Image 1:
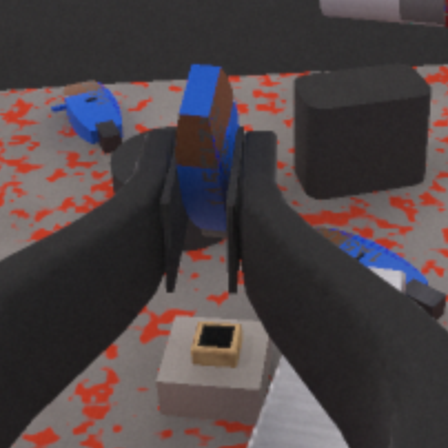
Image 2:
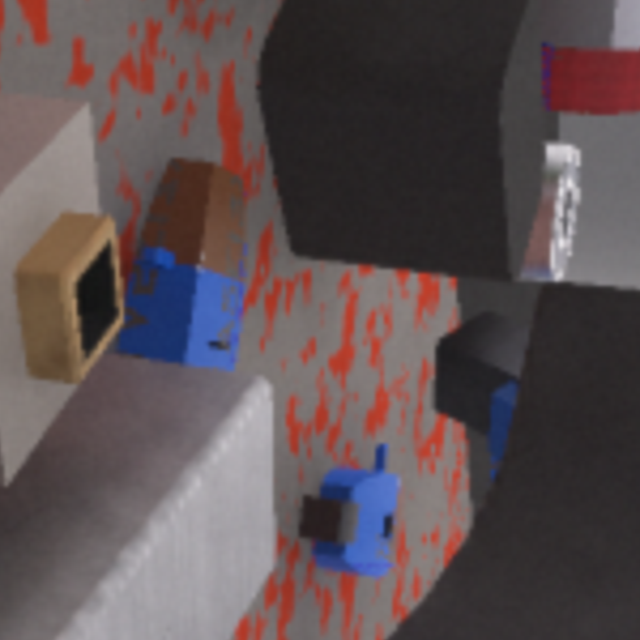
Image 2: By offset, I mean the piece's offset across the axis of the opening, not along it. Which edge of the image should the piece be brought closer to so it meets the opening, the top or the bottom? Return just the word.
top
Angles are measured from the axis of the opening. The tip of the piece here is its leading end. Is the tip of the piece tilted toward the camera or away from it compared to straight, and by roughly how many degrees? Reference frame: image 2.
Away from the camera, 20°
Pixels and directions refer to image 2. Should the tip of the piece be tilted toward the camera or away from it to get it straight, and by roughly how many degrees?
Toward the camera, 20°
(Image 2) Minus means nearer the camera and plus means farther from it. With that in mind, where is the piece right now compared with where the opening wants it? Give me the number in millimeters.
+2.4 mm
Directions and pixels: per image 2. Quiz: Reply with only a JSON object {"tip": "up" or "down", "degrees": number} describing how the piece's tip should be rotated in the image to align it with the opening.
{"tip": "down", "degrees": 15}
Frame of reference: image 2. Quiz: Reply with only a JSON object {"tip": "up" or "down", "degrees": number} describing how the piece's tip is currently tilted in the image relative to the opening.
{"tip": "up", "degrees": 15}
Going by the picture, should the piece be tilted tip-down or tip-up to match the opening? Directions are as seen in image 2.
tip-down
